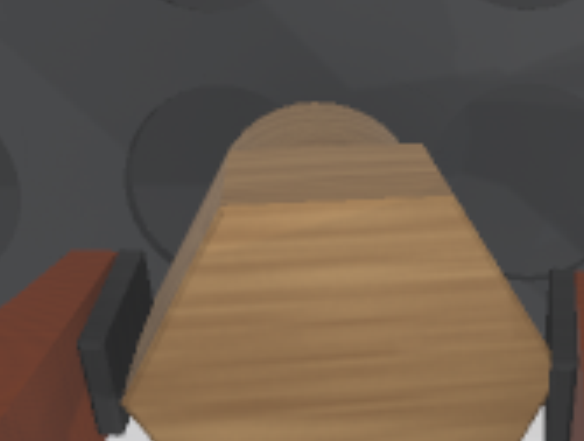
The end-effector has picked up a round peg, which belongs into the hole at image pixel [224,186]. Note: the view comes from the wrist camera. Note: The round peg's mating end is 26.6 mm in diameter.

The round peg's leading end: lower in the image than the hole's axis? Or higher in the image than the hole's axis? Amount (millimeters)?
lower, 1.4 mm

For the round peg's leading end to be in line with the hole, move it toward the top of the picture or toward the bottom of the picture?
up

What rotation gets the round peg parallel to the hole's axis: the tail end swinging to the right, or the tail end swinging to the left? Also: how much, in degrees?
left, 11°

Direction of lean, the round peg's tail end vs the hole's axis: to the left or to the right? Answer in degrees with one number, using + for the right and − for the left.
11

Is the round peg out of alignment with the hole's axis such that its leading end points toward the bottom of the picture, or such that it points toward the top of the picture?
up

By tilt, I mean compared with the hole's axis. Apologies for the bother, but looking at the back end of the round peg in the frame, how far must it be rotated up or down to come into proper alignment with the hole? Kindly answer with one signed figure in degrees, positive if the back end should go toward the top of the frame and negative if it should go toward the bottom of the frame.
+4°
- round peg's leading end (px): [319, 204]
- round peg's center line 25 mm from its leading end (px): [327, 255]
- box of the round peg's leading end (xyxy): [215, 102, 419, 299]
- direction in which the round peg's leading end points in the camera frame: [-0.19, -0.34, 0.92]
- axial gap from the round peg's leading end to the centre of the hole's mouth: 5.3 mm
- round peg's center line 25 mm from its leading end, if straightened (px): [285, 243]
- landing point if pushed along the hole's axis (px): [325, 197]
